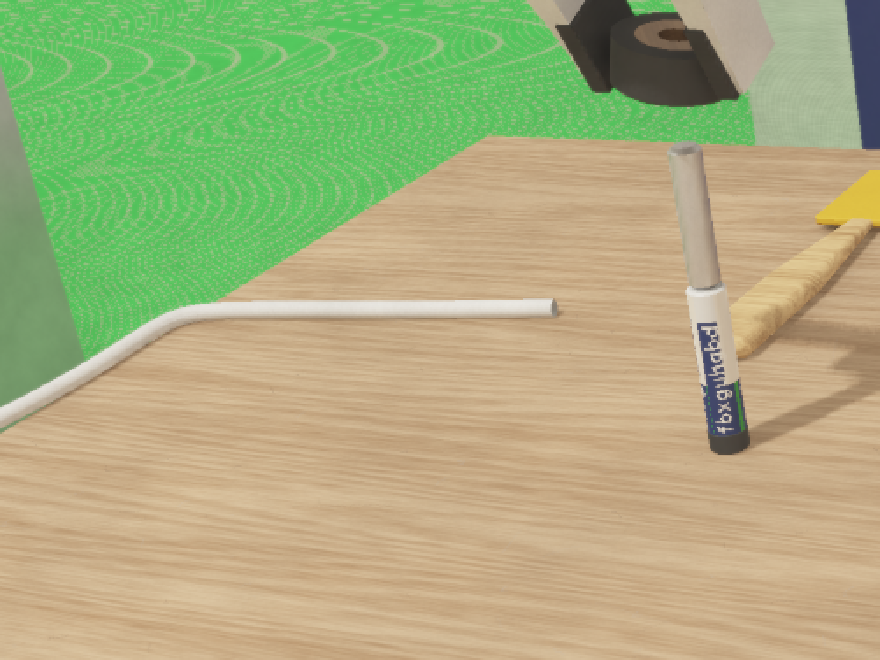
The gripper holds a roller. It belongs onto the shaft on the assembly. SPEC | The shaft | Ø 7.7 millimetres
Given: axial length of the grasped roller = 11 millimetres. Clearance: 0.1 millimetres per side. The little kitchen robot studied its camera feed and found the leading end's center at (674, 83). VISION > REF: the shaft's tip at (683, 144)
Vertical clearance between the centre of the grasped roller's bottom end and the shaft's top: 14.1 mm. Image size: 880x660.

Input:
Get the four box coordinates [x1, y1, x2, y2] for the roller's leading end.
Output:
[609, 59, 738, 108]

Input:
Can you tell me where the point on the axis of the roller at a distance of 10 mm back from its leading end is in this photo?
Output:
(675, 40)

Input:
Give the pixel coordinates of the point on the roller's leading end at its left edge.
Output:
(609, 81)

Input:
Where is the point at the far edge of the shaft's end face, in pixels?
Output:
(683, 141)

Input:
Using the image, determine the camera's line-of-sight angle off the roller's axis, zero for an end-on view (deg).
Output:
68

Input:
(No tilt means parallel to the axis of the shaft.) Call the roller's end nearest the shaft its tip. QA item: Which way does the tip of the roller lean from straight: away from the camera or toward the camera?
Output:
The tip leans 6° away from the camera.

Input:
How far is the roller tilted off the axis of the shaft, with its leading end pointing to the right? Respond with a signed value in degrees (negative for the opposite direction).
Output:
-11

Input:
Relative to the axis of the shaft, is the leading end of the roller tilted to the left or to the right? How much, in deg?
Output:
11 degrees left

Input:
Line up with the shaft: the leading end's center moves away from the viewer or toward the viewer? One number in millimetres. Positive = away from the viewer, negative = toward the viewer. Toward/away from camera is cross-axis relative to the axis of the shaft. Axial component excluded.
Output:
0
